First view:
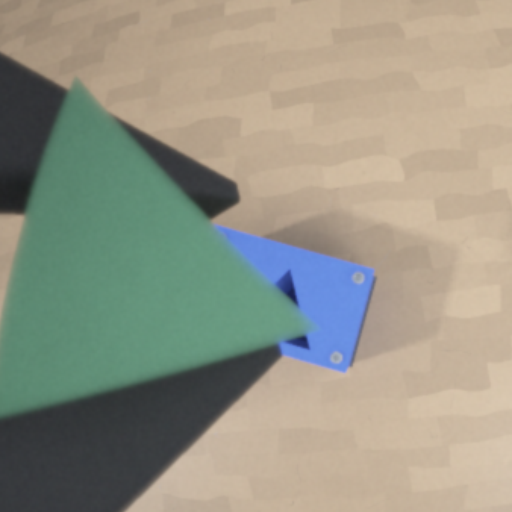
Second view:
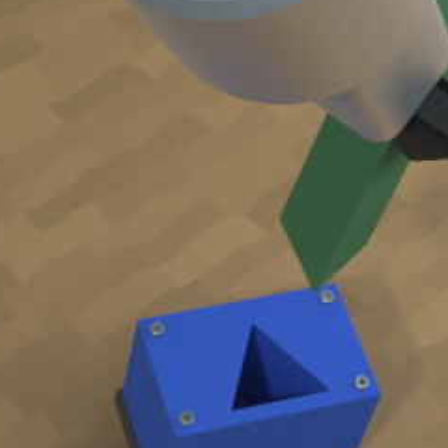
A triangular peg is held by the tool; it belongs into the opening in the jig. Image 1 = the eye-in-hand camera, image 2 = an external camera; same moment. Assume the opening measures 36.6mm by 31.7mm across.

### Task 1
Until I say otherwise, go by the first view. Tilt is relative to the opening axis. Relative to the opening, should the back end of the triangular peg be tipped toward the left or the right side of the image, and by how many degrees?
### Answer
Toward the left side, 7 degrees
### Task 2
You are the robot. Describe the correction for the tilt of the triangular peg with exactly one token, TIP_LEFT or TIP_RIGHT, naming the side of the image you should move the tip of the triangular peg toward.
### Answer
TIP_RIGHT
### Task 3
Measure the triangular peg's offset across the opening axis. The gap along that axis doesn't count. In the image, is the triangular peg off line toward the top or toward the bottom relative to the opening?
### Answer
Toward the top
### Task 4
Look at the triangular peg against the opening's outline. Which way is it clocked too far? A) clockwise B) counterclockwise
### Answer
B
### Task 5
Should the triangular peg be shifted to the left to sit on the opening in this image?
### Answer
Yes
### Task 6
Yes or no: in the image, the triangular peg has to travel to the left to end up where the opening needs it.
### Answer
Yes
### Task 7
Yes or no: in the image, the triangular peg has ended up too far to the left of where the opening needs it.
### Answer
No
